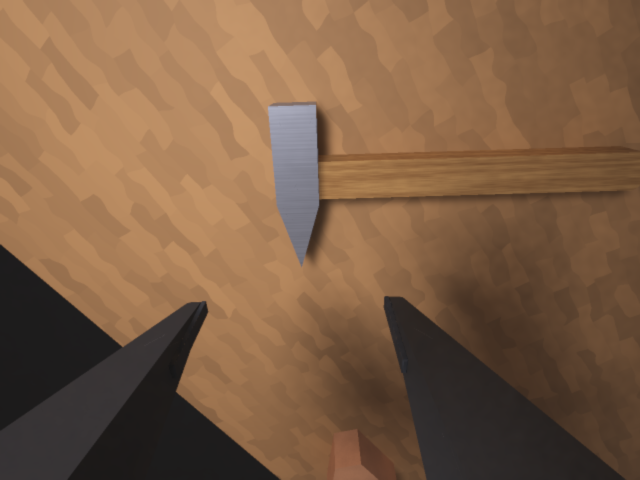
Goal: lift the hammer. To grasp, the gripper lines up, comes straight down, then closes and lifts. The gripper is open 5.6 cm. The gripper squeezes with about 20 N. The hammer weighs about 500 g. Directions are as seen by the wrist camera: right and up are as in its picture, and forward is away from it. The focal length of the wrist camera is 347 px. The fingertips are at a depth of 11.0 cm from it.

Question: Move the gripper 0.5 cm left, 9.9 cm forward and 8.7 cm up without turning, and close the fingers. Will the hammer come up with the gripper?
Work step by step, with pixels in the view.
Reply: Open fingertips: (251, 131) and (344, 128)
Their height above the table: 1.4 cm
Way in: clear.
The fingers overlap it by 1.3 cm from their tips.
Width at the pads: 2.6 cm
Once gripped, the pads press on it head-on.
Weight: about 500 g
Center of mass: (318, 173), 3.1 cm horizontally from the middle of where it's gripped
The pads can hold that.
Answer: Yes.

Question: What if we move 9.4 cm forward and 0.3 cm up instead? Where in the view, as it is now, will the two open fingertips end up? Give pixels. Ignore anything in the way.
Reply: (259, 271) and (354, 268)

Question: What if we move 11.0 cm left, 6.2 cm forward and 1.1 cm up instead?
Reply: (27, 259) and (139, 256)
